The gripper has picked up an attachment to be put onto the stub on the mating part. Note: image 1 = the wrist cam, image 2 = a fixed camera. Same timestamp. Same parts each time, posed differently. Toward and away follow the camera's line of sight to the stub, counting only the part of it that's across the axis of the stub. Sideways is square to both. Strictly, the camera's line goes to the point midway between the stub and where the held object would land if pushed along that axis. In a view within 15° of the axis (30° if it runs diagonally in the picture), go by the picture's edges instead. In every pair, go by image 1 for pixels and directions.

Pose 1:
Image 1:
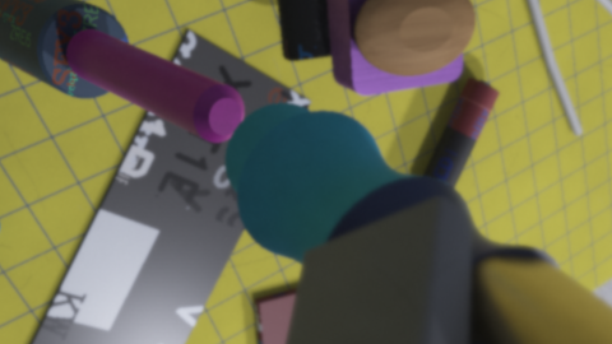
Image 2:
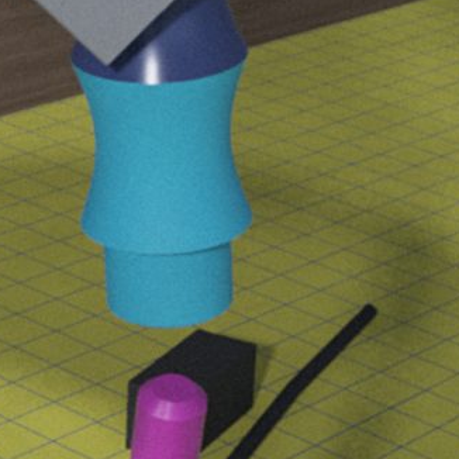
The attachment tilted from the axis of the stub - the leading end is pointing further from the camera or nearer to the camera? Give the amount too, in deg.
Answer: further, 11°
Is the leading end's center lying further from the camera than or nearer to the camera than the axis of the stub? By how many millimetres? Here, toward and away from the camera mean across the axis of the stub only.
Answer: nearer, 0.1 mm
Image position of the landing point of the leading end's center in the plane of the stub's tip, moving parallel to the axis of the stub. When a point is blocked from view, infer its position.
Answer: (219, 128)

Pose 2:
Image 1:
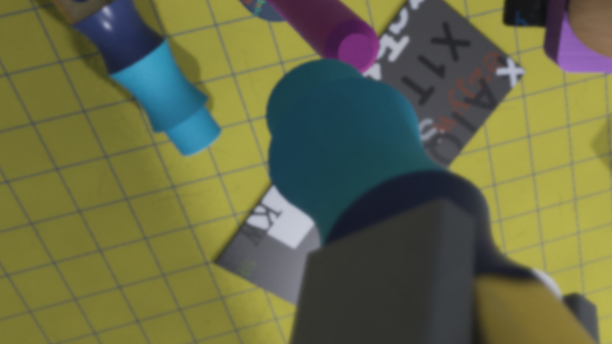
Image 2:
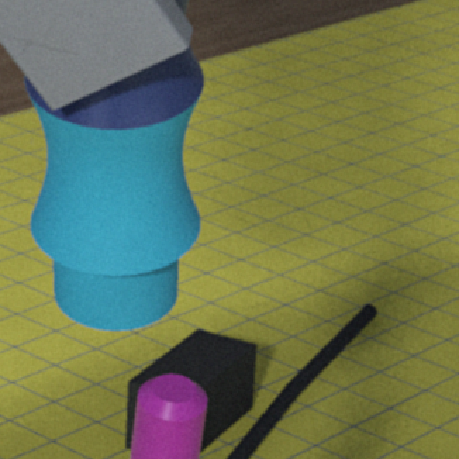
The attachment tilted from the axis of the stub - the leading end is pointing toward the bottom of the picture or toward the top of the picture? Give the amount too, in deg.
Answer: up, 5°
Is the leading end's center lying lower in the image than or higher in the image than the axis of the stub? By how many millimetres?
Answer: lower, 3.0 mm
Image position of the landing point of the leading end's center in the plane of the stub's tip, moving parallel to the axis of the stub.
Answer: (297, 83)

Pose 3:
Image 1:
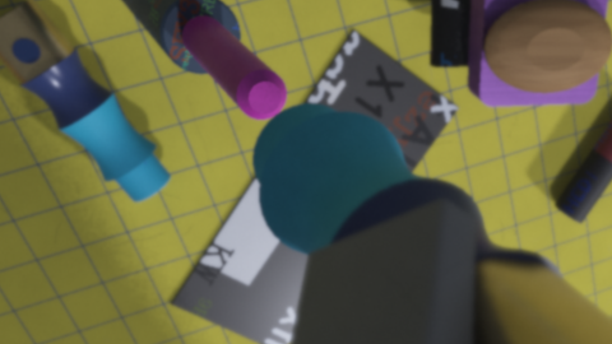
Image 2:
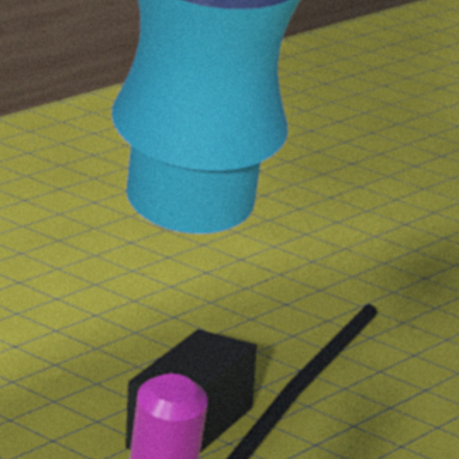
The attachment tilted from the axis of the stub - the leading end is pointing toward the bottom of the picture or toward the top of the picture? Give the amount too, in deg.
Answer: 0°
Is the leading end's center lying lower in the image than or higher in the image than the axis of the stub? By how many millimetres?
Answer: higher, 1.1 mm
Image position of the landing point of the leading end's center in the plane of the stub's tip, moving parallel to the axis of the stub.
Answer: (247, 94)

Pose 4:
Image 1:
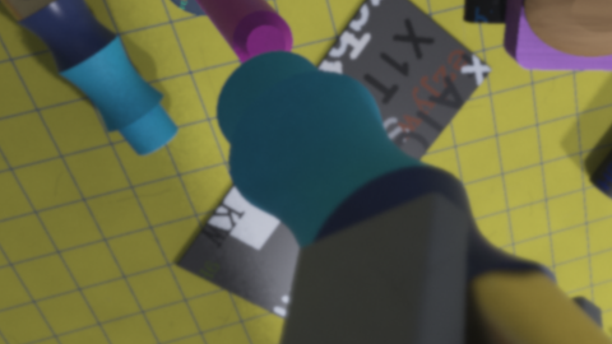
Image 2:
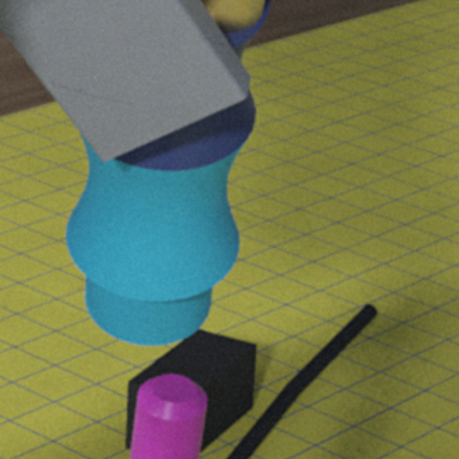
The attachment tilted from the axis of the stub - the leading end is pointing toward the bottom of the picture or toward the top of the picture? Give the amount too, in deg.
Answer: up, 8°
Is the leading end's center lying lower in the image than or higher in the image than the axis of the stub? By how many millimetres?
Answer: lower, 3.1 mm
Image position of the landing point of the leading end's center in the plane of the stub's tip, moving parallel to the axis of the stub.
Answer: (246, 69)

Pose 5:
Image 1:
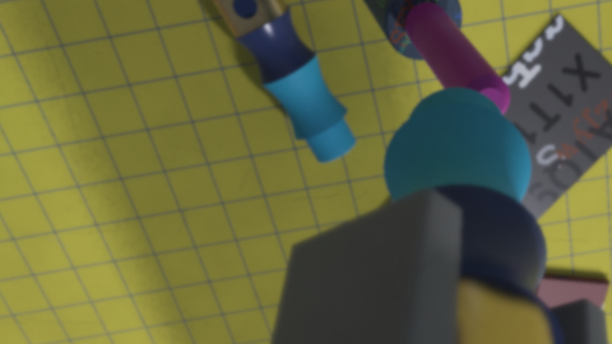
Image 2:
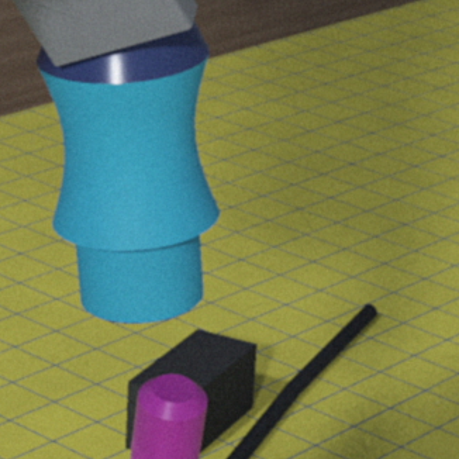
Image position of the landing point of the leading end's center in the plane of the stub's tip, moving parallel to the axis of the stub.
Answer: (440, 110)

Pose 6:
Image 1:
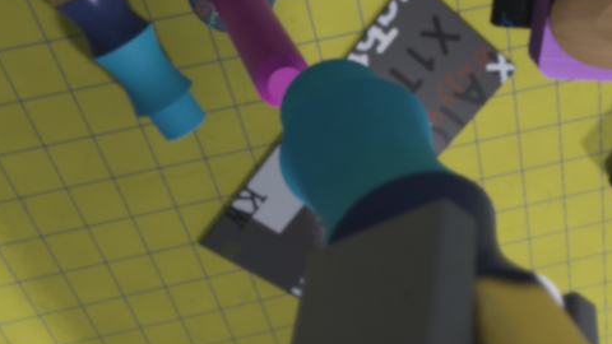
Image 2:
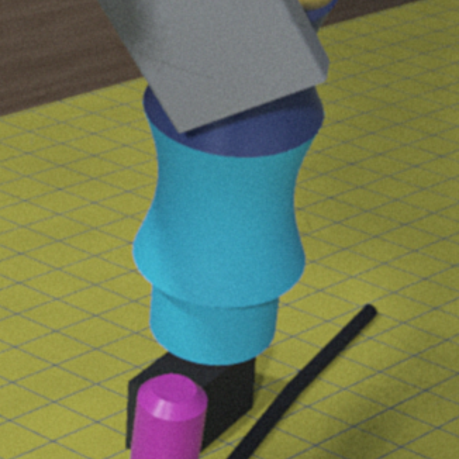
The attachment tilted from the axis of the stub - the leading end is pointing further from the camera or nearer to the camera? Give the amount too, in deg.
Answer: nearer, 2°
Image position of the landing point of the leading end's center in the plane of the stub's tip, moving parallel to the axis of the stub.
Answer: (310, 72)
